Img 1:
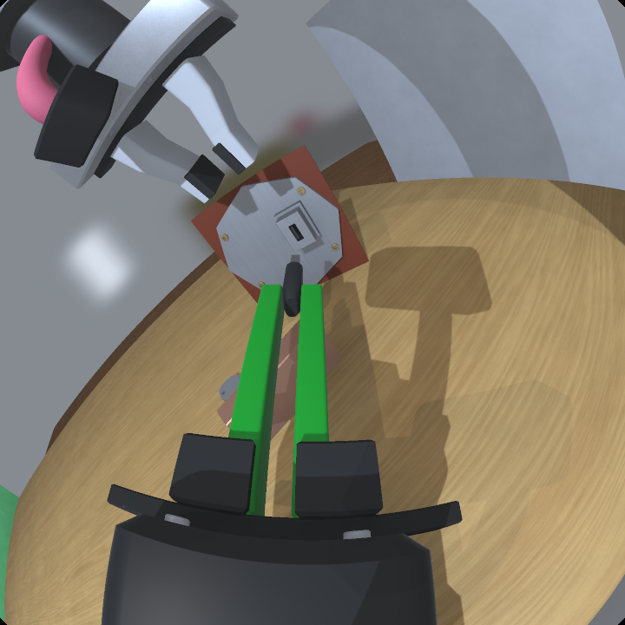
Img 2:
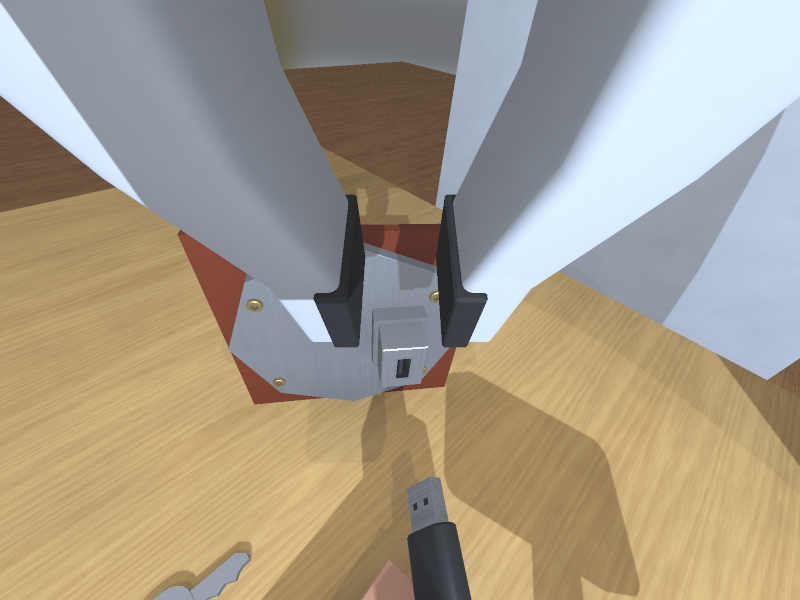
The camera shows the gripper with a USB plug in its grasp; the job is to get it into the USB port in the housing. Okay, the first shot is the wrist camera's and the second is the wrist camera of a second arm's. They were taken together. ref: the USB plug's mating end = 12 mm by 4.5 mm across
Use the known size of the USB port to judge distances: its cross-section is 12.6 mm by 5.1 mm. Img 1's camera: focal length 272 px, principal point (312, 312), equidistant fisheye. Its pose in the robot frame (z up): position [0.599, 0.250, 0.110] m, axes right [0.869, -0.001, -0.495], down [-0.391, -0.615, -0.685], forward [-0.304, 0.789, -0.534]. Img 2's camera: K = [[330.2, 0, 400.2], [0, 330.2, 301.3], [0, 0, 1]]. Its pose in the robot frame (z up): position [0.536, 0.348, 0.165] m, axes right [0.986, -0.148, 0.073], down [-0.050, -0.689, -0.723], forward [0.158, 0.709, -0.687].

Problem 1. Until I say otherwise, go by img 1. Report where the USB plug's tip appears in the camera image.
(295, 264)
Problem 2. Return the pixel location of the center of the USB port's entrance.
(296, 232)
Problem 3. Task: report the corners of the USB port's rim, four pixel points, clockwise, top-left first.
(287, 226), (294, 223), (304, 238), (297, 241)
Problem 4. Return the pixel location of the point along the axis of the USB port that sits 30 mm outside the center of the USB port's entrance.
(293, 251)
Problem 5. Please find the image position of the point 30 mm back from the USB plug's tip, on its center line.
(292, 297)
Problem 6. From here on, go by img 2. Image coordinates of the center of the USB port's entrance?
(403, 368)
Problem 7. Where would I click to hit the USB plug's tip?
(423, 483)
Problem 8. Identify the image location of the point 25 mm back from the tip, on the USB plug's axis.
(440, 589)
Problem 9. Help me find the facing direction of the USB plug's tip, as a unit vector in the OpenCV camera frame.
[-0.13, -0.71, 0.69]
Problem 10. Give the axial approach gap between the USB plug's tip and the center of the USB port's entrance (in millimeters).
41 mm
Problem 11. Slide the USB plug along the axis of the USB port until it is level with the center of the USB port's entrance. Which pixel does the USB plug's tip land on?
(403, 373)
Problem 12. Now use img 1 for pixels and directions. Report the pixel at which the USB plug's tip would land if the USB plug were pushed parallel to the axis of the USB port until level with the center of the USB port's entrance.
(299, 236)
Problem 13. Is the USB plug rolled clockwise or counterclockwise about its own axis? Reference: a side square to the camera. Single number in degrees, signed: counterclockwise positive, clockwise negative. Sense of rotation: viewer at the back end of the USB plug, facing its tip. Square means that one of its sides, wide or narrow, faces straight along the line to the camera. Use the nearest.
7
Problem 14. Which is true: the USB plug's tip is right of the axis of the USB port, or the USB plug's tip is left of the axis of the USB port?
Right
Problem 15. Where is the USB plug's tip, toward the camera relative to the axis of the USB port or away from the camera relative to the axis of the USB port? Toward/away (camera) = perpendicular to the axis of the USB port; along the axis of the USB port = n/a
Away
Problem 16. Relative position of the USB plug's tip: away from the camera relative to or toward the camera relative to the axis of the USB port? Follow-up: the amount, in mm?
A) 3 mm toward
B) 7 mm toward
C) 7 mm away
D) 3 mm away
D
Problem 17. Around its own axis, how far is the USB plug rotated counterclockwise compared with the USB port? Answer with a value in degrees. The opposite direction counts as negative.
-30
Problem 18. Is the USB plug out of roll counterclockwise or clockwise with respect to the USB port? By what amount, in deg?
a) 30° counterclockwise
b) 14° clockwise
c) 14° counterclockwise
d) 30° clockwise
d
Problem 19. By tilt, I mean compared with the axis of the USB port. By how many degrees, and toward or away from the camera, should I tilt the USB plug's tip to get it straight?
2 degrees, away from the camera.
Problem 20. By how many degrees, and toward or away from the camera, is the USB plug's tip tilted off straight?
2 degrees, toward the camera.
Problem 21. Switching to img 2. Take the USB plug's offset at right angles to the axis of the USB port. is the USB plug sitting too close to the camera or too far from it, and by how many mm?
too far from the camera, 3 mm
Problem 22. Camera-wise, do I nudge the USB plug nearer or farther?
nearer
